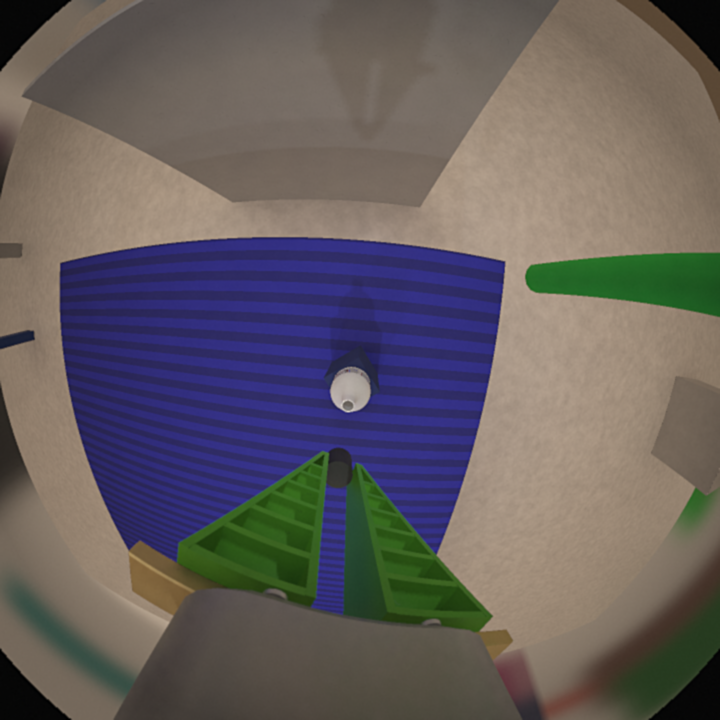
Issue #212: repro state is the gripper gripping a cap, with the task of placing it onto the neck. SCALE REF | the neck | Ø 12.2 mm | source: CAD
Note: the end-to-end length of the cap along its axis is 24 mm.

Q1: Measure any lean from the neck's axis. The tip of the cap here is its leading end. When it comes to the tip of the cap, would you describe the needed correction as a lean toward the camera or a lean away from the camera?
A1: Toward

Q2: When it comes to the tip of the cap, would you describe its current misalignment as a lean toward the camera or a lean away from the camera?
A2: Away

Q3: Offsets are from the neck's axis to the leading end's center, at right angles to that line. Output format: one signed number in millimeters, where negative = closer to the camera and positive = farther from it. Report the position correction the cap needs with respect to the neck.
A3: -3.8
